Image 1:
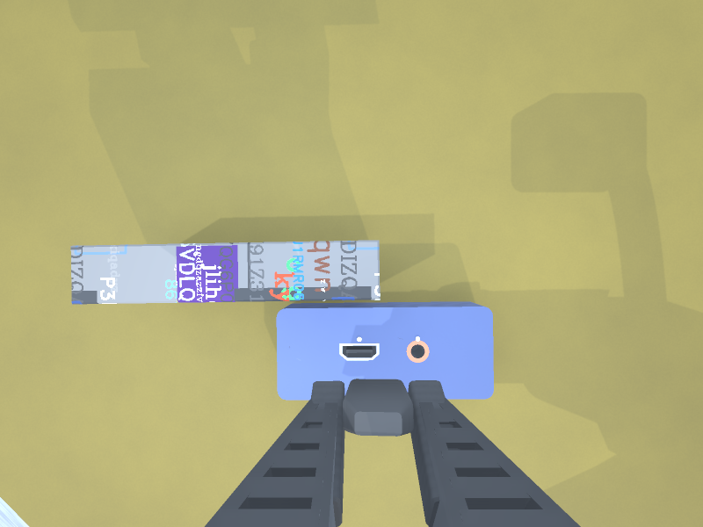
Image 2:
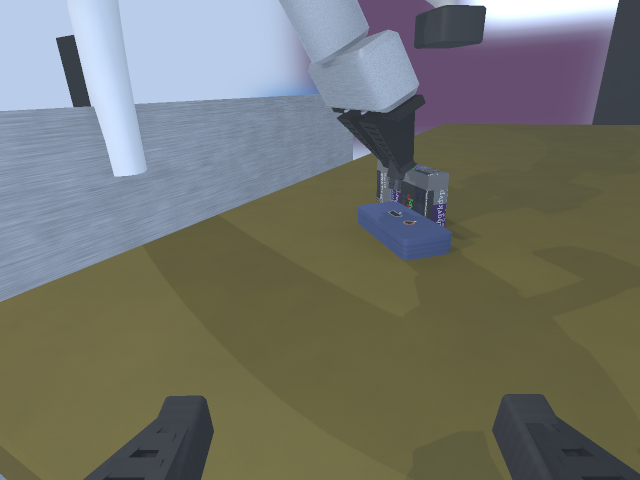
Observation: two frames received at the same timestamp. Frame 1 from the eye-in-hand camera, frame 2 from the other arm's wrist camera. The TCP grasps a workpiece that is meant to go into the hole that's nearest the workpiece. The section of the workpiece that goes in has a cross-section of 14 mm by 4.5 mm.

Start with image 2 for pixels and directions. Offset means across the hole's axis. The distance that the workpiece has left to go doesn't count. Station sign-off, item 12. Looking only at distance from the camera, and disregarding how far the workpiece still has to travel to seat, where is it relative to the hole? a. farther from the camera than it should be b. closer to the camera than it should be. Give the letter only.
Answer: b

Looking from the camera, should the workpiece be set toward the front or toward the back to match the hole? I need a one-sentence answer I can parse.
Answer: It should be set toward the back.

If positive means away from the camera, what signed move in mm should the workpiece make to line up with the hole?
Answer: +7.1 mm

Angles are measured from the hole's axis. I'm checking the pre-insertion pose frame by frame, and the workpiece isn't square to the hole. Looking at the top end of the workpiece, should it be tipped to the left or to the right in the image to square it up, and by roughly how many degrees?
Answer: To the left, about 8°

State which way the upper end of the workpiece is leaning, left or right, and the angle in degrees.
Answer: Right, 8 degrees

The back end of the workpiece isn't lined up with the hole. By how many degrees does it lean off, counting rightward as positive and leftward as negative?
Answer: +8°

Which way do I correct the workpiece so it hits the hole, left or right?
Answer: right

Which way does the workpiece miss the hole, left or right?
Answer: left

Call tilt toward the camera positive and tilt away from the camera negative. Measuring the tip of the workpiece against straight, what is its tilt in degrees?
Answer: +8°

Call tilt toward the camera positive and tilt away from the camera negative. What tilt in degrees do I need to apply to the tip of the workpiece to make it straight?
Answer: -8°
